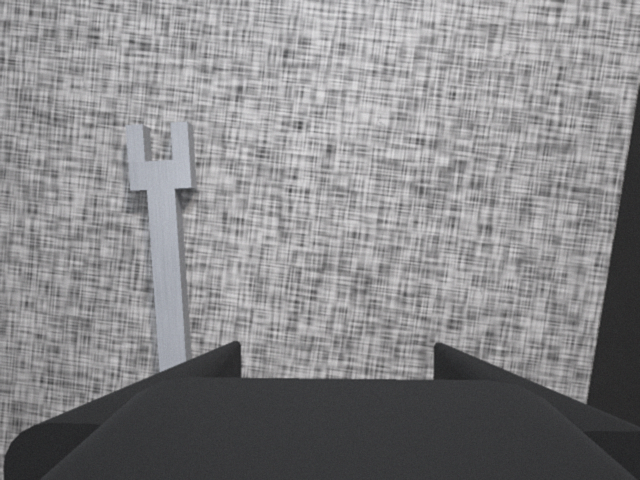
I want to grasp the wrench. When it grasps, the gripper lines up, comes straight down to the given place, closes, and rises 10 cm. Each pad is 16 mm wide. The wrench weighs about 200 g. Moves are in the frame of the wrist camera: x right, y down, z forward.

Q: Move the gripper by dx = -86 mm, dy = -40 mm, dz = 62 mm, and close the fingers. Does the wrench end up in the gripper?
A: Yes
